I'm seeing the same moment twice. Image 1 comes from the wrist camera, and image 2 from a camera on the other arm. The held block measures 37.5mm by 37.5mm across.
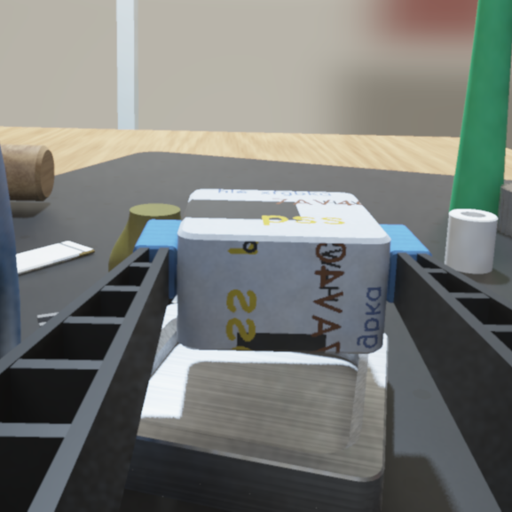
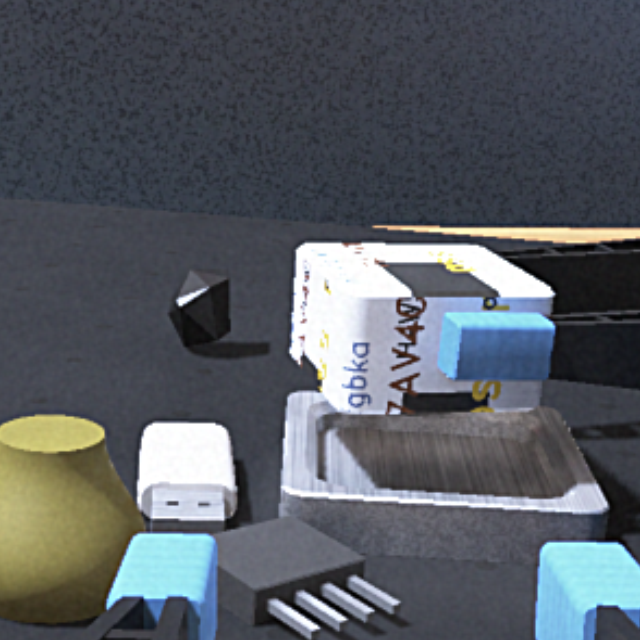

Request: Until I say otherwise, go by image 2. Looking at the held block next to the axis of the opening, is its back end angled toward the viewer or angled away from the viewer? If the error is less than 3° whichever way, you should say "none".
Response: none

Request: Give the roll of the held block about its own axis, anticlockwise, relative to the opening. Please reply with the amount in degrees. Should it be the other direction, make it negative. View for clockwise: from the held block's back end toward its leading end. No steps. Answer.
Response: 14.6

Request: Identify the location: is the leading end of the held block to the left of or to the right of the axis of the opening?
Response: left

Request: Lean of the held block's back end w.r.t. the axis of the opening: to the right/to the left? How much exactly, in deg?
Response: 0.0°

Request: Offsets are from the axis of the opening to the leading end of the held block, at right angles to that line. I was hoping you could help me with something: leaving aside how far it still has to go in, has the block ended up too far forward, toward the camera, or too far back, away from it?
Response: back

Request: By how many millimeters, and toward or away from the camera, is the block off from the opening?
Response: 3.4 mm away from the camera.

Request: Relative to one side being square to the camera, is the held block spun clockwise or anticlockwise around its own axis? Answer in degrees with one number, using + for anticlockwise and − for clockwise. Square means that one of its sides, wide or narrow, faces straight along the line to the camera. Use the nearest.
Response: 19.8

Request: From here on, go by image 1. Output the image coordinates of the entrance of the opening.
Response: (248, 368)

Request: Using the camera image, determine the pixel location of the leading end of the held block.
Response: (274, 310)

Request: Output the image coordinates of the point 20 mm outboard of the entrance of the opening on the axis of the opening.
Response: (251, 274)

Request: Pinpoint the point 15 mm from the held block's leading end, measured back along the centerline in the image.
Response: (277, 241)

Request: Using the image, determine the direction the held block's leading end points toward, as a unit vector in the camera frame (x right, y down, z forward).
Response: [-0.03, 0.98, 0.18]

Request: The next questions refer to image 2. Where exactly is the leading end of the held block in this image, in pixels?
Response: (409, 380)

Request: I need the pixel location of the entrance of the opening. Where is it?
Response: (434, 444)

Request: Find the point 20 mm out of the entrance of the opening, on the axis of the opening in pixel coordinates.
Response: (444, 340)

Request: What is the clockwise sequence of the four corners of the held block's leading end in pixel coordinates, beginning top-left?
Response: (291, 353), (467, 351), (539, 410), (341, 415)

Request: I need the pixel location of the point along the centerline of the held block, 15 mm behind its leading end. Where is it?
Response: (417, 301)

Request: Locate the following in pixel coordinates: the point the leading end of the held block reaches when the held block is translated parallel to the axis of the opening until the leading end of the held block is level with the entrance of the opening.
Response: (404, 435)

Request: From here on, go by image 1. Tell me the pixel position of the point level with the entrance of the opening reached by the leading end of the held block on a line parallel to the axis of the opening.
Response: (272, 359)

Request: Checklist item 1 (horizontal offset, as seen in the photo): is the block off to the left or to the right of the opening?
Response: Right
